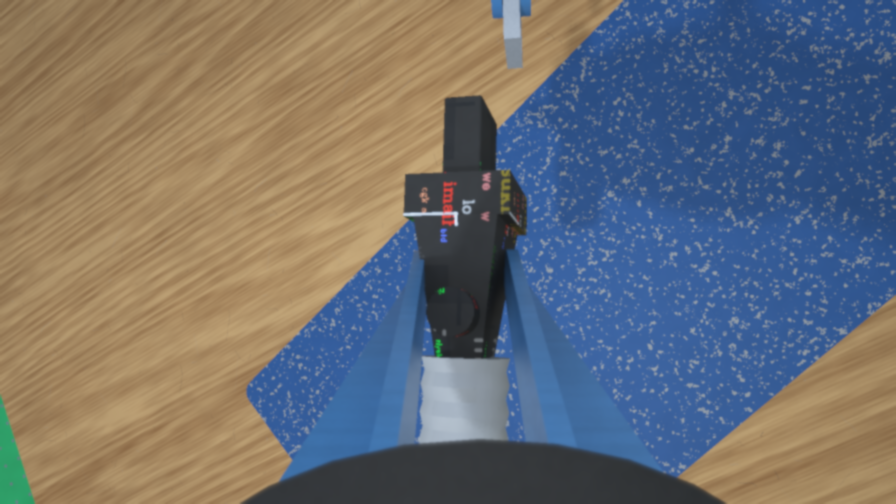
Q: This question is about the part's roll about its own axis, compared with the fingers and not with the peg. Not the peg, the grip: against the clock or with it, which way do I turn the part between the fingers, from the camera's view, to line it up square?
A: with
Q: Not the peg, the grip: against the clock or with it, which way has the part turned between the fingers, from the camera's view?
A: against
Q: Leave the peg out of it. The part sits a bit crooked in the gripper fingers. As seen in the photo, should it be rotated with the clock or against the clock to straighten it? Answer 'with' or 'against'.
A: with
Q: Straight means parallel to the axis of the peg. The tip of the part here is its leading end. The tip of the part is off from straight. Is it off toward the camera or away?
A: toward
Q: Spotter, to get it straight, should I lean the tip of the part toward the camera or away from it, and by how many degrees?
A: Away from the camera, 3°
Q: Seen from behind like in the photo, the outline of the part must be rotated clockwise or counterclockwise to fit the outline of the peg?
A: clockwise
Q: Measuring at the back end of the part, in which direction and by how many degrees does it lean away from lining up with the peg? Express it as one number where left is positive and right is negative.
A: +2°
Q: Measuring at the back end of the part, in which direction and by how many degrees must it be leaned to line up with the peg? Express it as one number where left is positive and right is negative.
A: -2°
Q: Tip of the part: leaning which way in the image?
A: Right
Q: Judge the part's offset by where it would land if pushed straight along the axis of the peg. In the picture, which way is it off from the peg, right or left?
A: left
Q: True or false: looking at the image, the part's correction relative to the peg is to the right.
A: True
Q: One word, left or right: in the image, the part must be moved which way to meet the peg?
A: right
